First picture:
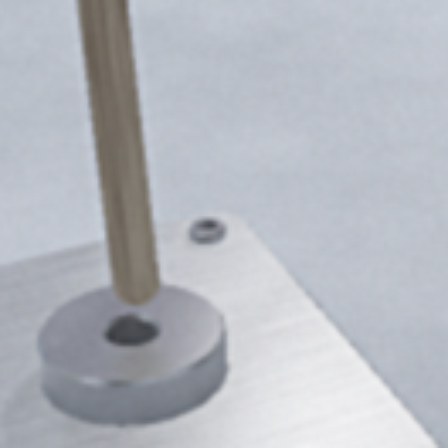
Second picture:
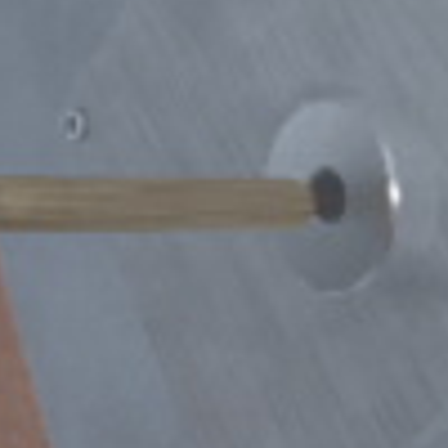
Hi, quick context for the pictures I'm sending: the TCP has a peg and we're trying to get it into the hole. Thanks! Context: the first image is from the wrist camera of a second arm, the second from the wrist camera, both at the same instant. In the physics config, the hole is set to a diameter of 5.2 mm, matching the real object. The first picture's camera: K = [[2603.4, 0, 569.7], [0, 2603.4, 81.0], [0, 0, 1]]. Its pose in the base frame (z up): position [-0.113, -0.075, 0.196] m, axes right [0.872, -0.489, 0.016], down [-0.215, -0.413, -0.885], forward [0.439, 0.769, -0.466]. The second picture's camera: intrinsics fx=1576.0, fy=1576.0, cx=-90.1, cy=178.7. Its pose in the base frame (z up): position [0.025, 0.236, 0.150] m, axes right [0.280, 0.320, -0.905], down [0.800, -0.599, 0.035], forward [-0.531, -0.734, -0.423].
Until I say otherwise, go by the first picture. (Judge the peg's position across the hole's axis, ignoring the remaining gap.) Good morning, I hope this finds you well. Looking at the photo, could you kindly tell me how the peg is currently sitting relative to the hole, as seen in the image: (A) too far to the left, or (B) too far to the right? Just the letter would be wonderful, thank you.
B
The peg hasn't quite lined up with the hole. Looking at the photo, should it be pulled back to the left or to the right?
It should be pulled back to the left.
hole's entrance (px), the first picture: (131, 330)
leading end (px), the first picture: (138, 302)
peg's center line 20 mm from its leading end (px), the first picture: (117, 127)
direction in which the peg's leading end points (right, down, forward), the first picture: [0.03, 0.89, 0.46]
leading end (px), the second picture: (308, 204)
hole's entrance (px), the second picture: (324, 196)
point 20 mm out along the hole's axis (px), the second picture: (146, 205)
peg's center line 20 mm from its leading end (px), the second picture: (126, 204)
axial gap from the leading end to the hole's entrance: 3 mm
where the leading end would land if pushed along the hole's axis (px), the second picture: (332, 202)
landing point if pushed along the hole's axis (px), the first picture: (140, 325)
